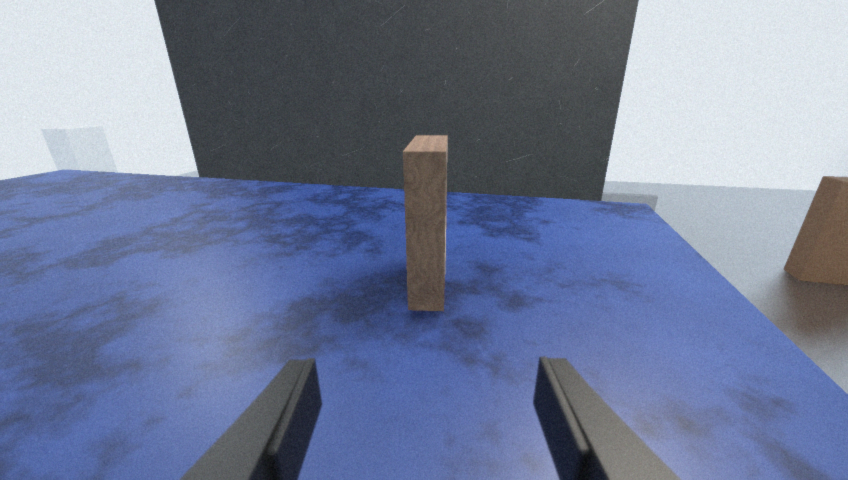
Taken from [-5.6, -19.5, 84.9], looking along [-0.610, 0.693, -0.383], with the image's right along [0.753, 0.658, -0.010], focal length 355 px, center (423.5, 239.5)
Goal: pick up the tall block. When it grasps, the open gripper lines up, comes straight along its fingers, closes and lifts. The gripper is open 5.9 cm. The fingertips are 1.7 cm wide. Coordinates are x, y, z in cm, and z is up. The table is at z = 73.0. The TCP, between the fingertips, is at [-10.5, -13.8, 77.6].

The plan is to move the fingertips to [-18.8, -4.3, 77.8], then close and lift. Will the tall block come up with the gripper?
Yes

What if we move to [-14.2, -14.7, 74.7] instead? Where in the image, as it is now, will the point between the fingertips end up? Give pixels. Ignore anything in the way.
[332, 407]

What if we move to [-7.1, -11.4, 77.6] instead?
[585, 391]

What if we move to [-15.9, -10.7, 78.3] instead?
[377, 262]

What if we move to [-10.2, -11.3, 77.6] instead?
[486, 339]

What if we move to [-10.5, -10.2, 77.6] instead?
[495, 321]

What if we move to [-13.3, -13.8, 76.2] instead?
[364, 373]

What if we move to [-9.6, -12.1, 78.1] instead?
[489, 349]

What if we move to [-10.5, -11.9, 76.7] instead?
[466, 367]
